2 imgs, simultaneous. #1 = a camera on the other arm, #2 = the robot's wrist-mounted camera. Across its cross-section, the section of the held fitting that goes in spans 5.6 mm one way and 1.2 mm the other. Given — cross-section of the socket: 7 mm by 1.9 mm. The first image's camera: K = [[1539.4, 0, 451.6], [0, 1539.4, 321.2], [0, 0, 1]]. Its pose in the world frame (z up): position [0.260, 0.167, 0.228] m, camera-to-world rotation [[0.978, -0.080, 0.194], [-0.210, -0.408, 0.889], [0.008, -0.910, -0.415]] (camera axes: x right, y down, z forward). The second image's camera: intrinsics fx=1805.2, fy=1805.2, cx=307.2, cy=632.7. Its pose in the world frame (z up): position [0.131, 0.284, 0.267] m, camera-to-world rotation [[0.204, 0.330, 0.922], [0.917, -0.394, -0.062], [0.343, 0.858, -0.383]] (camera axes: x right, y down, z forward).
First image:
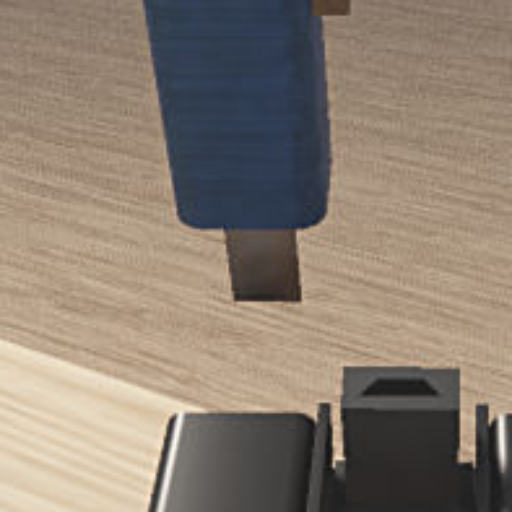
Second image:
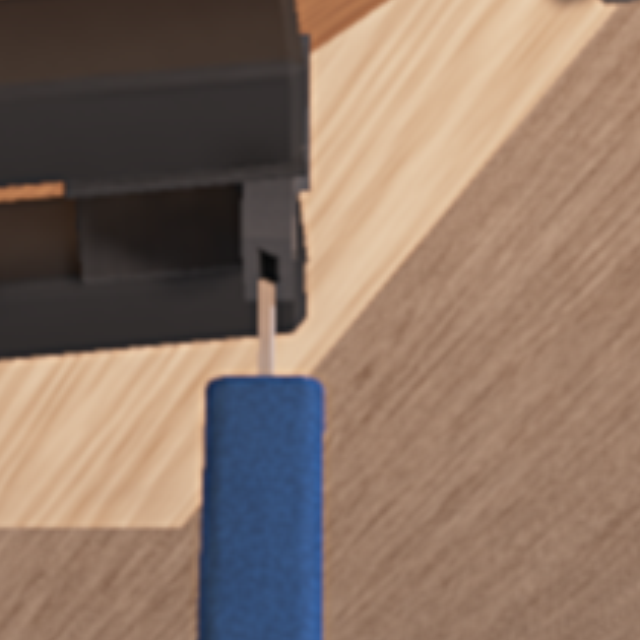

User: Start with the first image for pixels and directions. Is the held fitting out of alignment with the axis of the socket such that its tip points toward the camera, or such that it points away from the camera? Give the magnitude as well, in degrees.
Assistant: toward, 0.2 degrees

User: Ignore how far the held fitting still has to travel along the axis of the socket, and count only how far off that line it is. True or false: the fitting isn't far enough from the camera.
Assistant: False

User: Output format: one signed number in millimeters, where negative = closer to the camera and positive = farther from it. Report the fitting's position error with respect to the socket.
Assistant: 2

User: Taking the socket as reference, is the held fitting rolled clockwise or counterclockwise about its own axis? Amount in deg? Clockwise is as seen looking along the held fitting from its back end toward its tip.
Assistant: 0.0 degrees
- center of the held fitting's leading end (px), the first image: (268, 297)
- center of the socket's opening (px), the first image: (400, 387)
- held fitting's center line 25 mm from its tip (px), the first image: (239, 41)
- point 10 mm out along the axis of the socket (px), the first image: (398, 305)
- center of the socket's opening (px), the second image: (268, 269)
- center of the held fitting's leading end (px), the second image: (267, 296)
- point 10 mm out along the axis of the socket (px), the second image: (266, 356)
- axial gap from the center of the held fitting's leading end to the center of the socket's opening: 10 mm
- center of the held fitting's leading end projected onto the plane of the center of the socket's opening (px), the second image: (269, 202)
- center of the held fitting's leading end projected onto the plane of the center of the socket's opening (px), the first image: (278, 383)
